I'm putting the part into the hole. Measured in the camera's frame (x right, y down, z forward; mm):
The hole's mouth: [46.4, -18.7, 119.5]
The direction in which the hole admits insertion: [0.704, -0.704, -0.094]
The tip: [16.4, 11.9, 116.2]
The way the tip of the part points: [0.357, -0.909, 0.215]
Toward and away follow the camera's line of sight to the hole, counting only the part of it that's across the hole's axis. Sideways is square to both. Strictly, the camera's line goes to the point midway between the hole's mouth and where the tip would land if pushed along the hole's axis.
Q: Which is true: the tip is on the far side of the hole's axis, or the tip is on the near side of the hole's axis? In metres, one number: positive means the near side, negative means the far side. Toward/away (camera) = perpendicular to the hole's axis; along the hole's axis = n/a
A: +0.0072

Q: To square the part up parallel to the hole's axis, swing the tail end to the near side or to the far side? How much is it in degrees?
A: far side, 15°

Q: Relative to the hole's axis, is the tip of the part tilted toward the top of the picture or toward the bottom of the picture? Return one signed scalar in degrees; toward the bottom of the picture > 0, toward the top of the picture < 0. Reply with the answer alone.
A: -26
